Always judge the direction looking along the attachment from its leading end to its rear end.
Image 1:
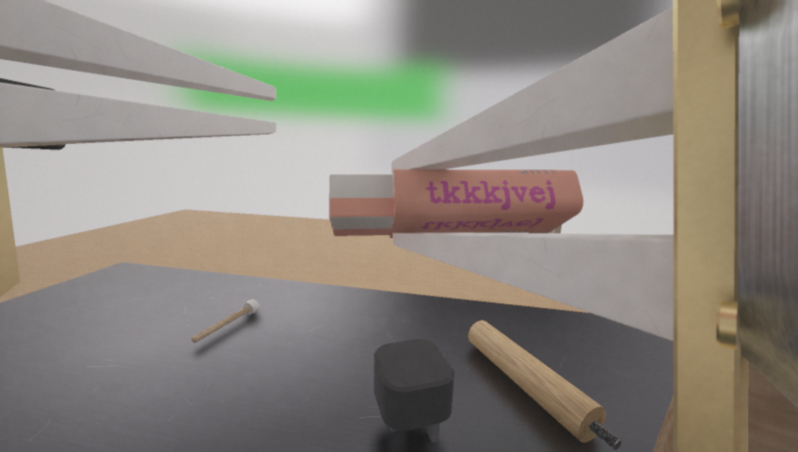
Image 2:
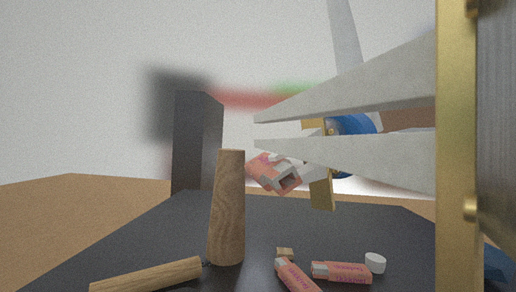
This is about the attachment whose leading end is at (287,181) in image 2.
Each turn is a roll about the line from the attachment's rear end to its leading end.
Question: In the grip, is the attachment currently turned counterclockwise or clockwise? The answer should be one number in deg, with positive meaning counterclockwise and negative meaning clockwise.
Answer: 21

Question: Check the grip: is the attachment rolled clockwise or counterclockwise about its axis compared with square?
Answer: Counterclockwise
